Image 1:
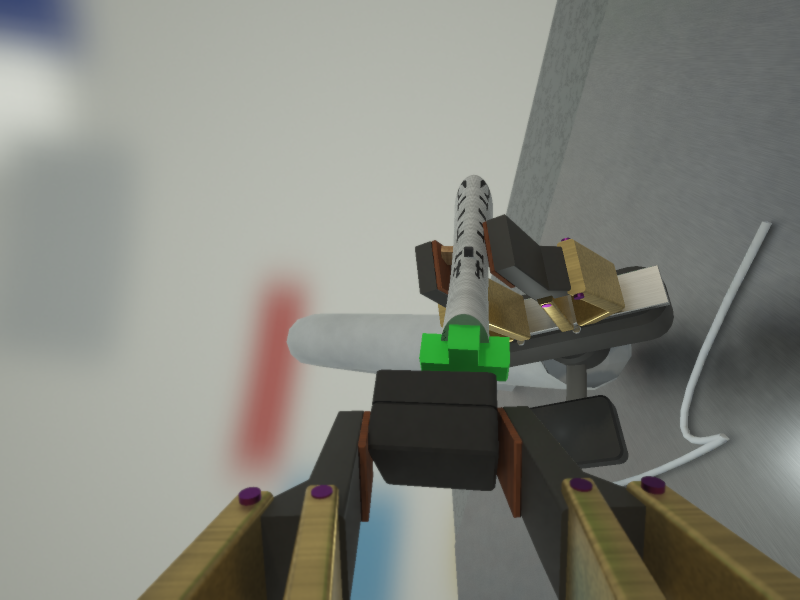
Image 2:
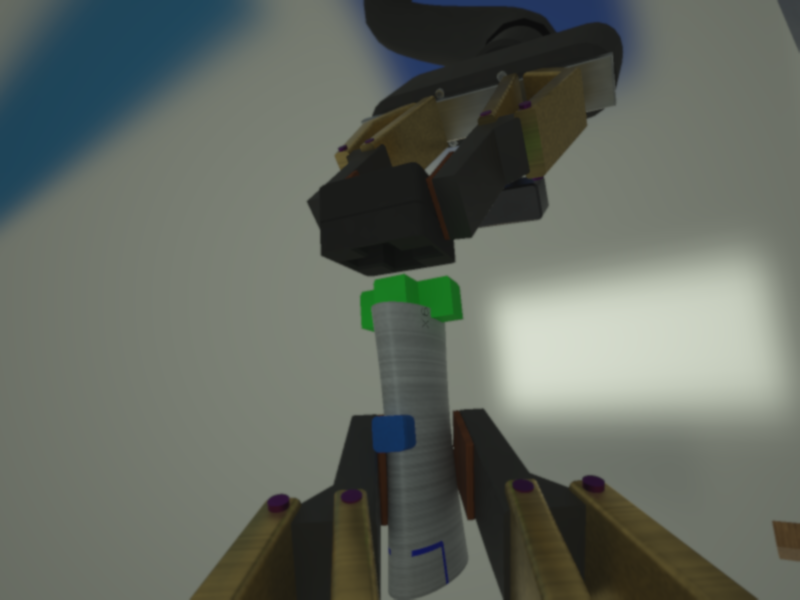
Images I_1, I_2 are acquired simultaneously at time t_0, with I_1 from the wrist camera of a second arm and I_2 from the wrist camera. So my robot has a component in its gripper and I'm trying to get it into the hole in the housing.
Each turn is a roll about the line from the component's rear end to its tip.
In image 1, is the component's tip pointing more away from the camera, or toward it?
Toward
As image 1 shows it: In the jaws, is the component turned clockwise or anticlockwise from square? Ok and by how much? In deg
26° clockwise
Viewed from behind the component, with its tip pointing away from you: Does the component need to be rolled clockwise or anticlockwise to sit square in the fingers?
Clockwise
